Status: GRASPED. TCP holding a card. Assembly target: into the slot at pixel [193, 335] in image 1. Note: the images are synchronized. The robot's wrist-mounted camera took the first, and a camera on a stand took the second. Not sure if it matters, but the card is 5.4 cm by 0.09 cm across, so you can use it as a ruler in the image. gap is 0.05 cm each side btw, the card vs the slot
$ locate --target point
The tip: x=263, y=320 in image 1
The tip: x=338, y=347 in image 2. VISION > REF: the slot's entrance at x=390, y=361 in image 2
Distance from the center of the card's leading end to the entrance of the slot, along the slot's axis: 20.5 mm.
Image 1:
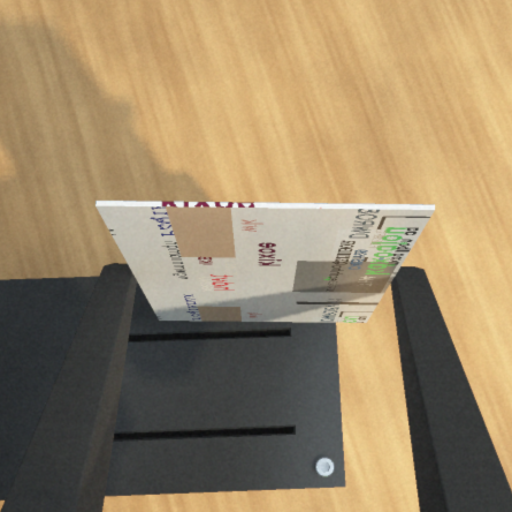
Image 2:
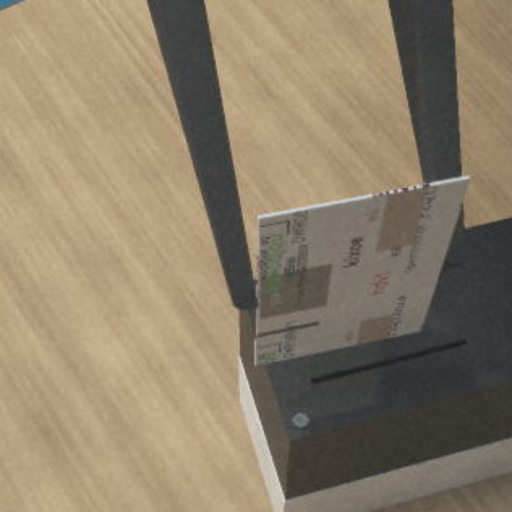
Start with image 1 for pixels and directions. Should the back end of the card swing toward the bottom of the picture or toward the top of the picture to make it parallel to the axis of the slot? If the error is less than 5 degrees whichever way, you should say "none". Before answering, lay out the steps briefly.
Tip at x=263, y=320
50 mm back along its center line: x=264, y=267
If it were straight, that would be at x=263, y=276
The difference has a component of 9.5 px toward the top of the picture
At about 4.84 px/mm, that's 9.5 / 4.84 = 2.0 mm
Its back end leans asin(2.0 / 50) = 2° that way, so its tip points toward the bottom of the picture
Answer: none

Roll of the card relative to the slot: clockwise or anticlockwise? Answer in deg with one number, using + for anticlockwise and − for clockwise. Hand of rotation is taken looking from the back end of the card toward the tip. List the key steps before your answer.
Across its tip, its midline runs from x=164, y=319 to x=361, y=321
Matched to the slot, that would run from x=164, y=323 to x=360, y=316
So it's rolled about 3° clockwise
Answer: -3

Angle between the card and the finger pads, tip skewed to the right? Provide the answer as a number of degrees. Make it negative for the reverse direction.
0

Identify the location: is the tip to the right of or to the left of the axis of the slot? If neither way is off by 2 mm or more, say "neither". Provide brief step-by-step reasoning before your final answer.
Tip at x=263, y=320, slot at x=193, y=335
Gap along the axis ≈ 20.5 mm
Pushed straight in, it lands at x=262, y=332
Its miss has a component of 69.3 px to the right
Scale that way ≈ 3.51 px/mm
Offset = 69.3 / 3.51 = 19.7 mm
Answer: right

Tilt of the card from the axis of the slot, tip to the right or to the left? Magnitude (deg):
0 degrees
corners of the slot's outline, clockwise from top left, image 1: x=99, y=336, x=287, y=329, x=287, y=335, x=98, y=342
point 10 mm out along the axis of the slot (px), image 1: x=190, y=330
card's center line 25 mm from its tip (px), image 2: x=345, y=311
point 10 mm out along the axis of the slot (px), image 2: x=393, y=347
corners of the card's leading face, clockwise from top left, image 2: x=259, y=362, x=415, y=329, x=416, y=332, x=260, y=365
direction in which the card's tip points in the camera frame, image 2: [-0.04, 0.41, 0.91]
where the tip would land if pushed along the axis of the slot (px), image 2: x=334, y=376

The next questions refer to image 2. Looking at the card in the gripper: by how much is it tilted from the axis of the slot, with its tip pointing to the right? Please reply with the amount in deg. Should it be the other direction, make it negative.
-1

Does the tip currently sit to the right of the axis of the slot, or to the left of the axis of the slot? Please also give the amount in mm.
17.3 mm left

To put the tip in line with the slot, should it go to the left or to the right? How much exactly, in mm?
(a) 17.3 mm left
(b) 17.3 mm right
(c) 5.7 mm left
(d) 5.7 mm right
b
